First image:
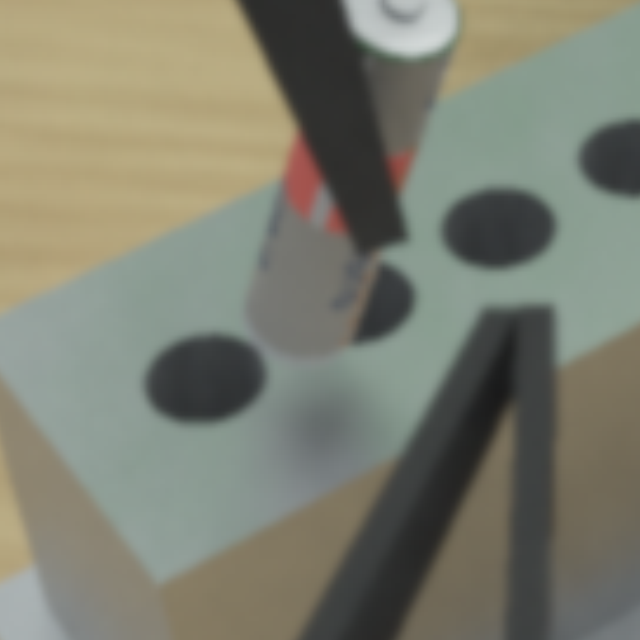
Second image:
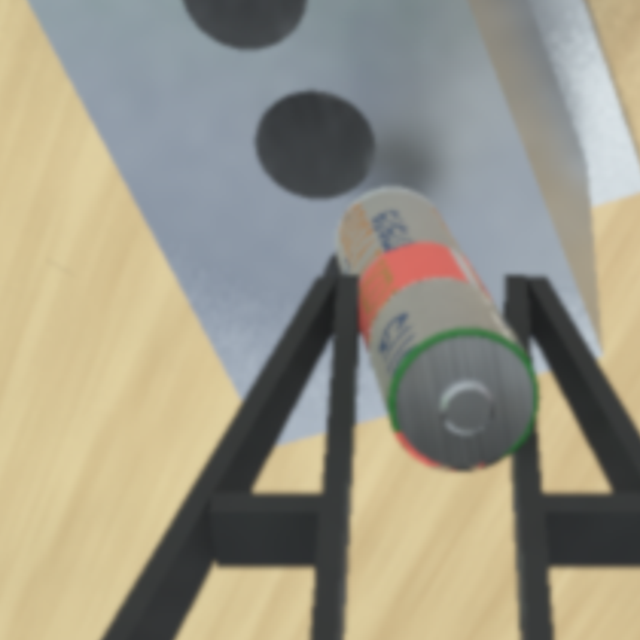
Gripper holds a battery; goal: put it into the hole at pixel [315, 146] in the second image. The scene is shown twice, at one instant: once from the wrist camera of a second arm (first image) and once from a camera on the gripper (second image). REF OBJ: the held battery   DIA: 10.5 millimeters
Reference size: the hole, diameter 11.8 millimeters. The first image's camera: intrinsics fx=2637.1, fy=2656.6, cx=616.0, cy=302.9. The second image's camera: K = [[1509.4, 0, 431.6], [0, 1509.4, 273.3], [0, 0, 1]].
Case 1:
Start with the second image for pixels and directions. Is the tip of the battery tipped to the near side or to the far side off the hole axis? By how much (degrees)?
Far side, 17.4 degrees
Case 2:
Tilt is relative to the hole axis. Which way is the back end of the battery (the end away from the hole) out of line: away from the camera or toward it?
Toward it
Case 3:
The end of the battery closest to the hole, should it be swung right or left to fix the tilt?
It should be swung right.
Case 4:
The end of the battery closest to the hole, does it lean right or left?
It leans left.
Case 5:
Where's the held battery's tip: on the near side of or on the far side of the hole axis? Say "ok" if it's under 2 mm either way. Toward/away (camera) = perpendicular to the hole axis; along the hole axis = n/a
Far side
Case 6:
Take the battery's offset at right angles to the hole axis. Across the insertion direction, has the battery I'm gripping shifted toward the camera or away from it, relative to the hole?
It has shifted away from the camera.
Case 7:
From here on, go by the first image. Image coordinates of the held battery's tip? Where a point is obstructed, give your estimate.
(297, 323)
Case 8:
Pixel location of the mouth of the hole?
(356, 301)
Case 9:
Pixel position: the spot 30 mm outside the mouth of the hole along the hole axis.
(324, 66)
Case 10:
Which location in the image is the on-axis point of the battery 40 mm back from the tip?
(389, 41)
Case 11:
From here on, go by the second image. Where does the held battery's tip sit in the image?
(390, 240)
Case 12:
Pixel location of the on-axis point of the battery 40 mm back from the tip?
(455, 383)
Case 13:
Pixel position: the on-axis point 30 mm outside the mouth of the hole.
(271, 313)
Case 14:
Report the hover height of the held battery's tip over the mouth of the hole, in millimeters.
6.6 mm
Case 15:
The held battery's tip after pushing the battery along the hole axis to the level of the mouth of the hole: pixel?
(395, 206)
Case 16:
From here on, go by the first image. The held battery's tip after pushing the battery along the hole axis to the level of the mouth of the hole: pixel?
(304, 371)
